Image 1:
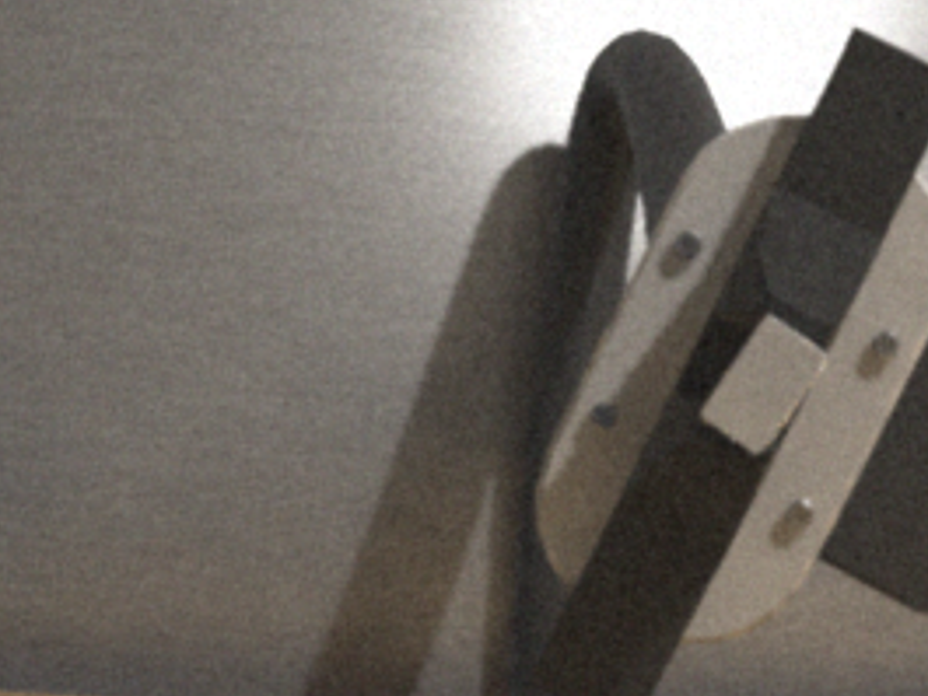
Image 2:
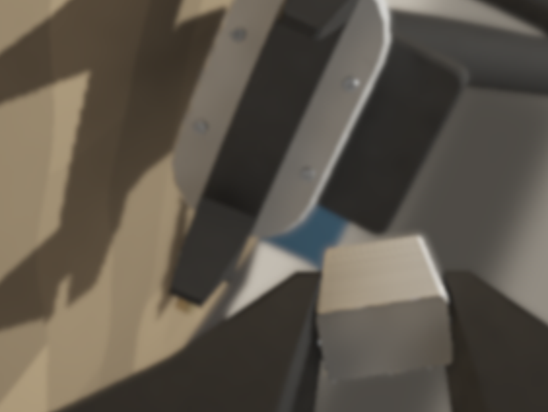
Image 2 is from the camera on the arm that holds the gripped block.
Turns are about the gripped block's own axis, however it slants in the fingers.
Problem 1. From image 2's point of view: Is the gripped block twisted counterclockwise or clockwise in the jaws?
Counterclockwise

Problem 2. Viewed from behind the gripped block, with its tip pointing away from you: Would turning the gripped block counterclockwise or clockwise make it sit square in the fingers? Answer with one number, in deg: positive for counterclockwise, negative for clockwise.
-7.9

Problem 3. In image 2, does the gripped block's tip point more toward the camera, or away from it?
Away

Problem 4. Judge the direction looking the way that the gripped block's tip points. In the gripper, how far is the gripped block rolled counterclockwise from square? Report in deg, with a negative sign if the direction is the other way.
7.9
